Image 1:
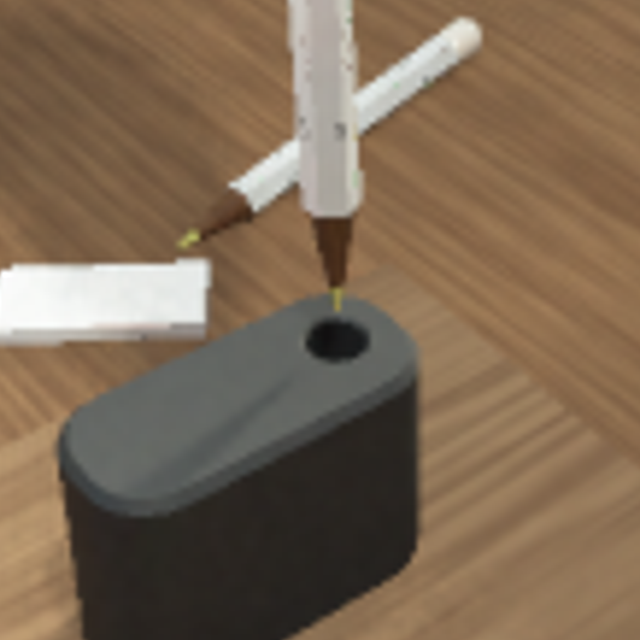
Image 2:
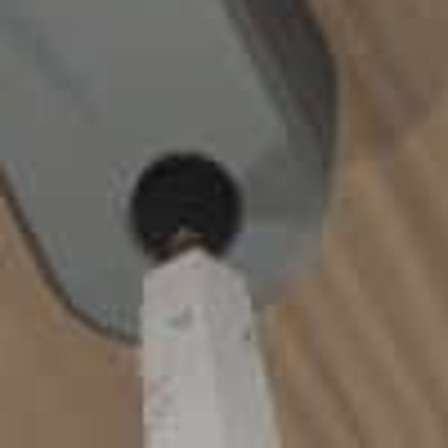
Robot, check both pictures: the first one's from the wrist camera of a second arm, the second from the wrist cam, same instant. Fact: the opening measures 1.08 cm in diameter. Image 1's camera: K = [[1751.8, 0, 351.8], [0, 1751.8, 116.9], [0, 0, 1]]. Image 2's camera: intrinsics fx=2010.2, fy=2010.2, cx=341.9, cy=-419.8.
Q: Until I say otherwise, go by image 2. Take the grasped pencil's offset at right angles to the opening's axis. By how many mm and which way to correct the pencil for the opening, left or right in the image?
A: 0.8 mm left
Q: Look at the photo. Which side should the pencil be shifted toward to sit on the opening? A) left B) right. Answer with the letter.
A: A
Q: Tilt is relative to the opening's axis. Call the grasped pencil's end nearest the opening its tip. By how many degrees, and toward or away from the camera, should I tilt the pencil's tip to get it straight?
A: 3 degrees, toward the camera.
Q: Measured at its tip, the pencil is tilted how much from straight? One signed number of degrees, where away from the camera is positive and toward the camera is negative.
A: +3°
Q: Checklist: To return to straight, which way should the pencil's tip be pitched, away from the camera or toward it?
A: The tip should be pitched 3° toward the camera.
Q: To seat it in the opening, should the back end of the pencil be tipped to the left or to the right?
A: left
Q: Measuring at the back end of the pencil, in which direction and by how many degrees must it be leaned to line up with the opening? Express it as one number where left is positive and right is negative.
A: +7°
